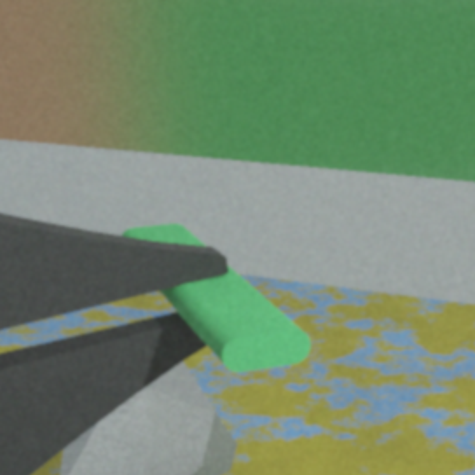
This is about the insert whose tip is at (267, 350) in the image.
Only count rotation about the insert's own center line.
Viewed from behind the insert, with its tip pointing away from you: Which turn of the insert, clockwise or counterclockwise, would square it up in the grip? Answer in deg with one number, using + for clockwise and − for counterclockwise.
7
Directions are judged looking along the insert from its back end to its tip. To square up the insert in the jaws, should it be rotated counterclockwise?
no
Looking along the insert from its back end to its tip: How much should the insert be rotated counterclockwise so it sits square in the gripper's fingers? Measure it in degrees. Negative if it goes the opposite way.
-7
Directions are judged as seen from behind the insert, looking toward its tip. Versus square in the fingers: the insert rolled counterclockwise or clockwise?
counterclockwise
